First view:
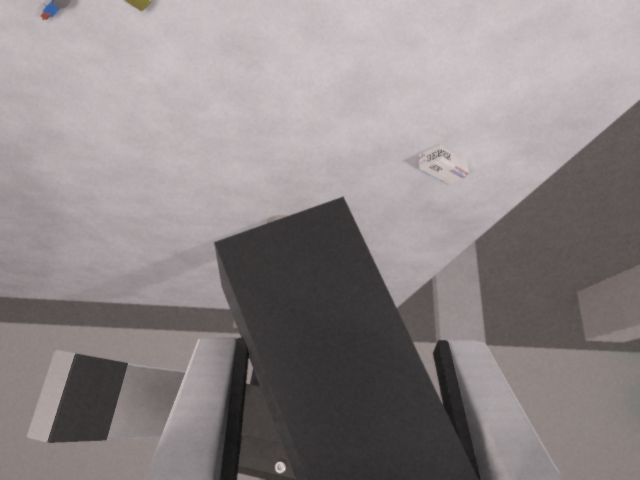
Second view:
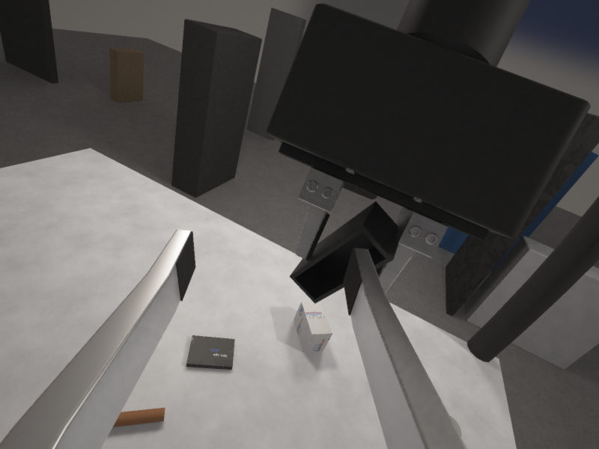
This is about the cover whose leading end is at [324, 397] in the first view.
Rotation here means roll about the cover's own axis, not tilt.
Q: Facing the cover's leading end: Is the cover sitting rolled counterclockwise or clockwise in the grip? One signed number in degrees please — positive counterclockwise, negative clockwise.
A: -24
